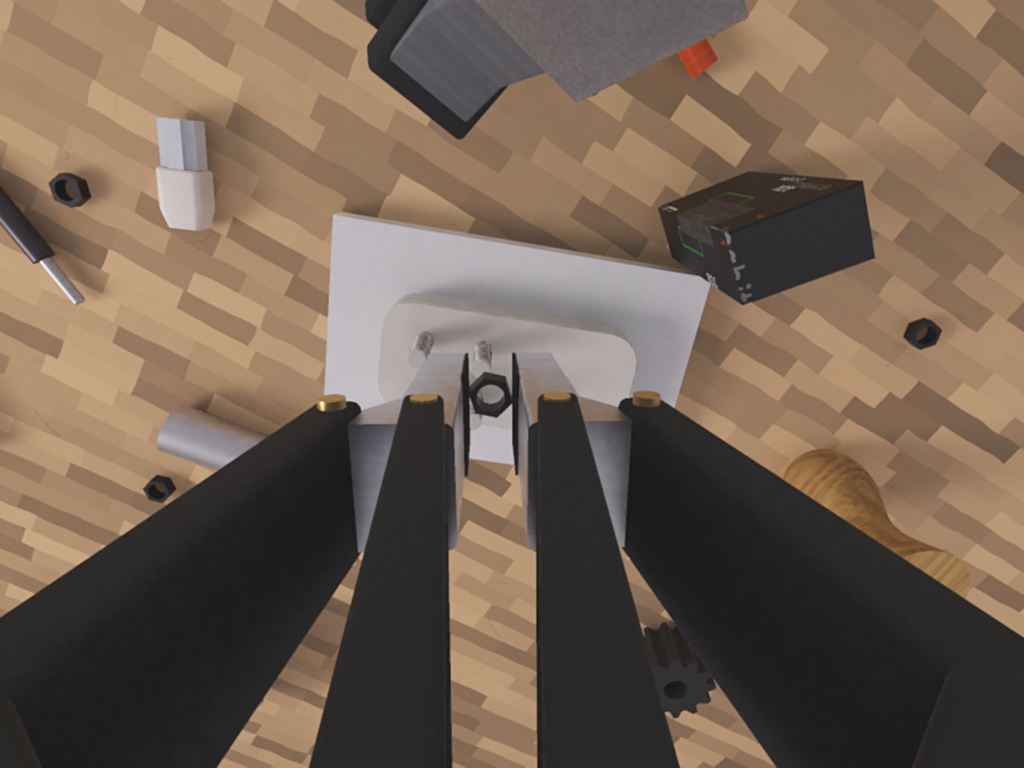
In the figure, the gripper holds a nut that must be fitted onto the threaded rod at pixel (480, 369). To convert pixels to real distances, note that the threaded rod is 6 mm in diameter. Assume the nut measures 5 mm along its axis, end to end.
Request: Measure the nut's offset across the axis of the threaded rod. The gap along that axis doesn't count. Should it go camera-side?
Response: No.
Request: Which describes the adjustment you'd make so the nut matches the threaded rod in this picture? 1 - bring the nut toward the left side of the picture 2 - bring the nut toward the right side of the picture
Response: 1
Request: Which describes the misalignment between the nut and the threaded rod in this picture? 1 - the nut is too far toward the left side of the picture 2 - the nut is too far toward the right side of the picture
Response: 2
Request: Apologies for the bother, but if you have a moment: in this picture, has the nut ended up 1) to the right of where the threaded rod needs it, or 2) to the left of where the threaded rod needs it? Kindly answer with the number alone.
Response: 1
